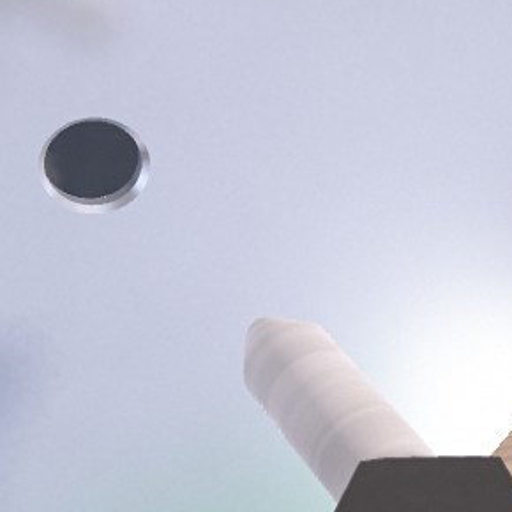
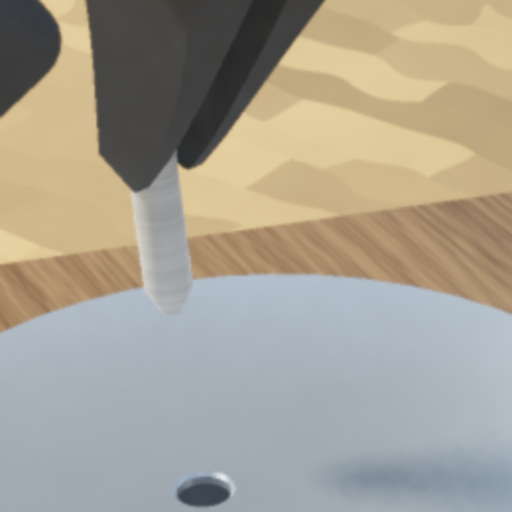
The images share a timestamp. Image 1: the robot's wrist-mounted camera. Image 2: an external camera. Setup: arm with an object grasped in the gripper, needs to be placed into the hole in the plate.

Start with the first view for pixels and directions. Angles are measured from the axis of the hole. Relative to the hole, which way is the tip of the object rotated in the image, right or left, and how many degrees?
Left, 7 degrees

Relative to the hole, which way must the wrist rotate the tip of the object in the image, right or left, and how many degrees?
Right, 7 degrees

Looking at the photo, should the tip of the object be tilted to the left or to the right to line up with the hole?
To the right.

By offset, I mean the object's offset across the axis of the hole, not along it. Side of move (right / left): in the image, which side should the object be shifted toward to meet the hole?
Left

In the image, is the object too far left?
No

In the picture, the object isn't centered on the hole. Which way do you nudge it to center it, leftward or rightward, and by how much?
Leftward, 7 mm

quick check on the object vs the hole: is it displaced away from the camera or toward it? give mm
away from the camera, 2 mm

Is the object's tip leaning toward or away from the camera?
It's leaning toward the camera.
